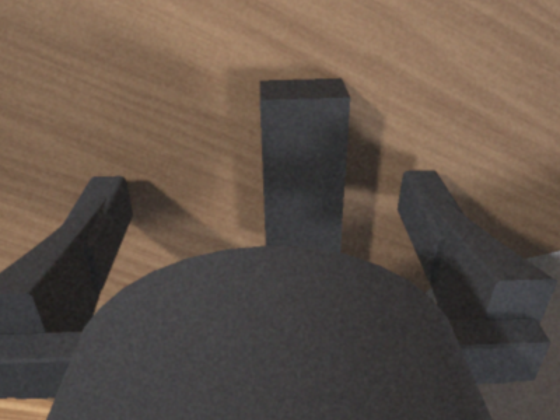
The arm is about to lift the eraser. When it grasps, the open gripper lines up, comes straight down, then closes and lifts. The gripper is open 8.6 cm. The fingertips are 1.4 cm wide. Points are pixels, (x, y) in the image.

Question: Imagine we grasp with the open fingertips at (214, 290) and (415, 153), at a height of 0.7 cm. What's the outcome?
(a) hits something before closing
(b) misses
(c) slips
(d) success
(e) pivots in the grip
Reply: d
